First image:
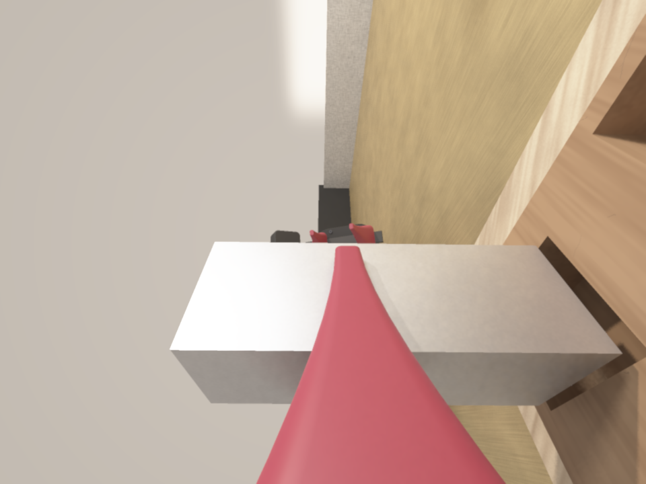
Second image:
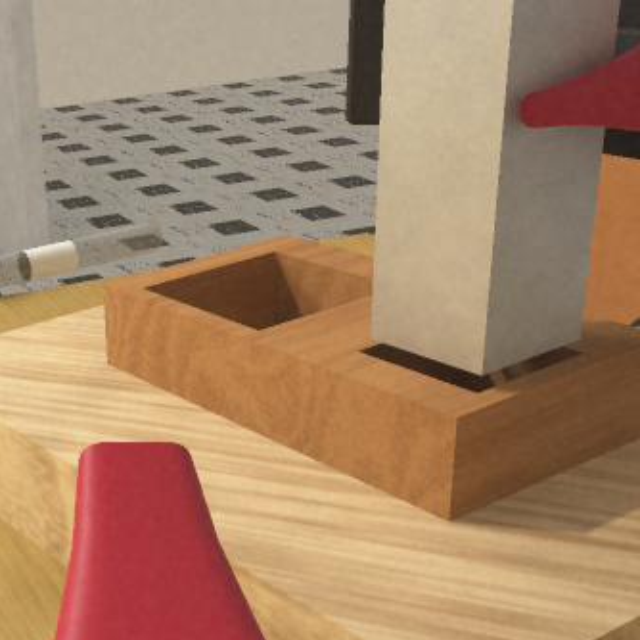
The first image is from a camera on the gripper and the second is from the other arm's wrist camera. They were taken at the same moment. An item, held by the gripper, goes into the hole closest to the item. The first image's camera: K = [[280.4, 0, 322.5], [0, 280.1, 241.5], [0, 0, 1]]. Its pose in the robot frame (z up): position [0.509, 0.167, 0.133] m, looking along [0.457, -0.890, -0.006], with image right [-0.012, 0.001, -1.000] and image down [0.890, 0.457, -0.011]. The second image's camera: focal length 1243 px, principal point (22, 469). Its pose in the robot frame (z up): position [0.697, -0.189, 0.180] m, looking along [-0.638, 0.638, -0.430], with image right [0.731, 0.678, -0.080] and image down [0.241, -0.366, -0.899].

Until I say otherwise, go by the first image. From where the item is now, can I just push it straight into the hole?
Yes. It's lined up and straight, so slide it straight in.
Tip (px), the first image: (537, 324)
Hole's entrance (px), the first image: (549, 322)
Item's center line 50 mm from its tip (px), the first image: (378, 323)
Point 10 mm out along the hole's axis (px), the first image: (517, 322)
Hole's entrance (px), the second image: (468, 352)
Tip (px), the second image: (473, 339)
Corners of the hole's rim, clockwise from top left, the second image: (357, 351), (460, 316), (584, 353), (477, 393)
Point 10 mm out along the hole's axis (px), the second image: (471, 314)
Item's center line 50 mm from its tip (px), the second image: (489, 138)
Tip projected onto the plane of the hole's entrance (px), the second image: (472, 352)
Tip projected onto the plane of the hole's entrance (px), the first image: (548, 324)
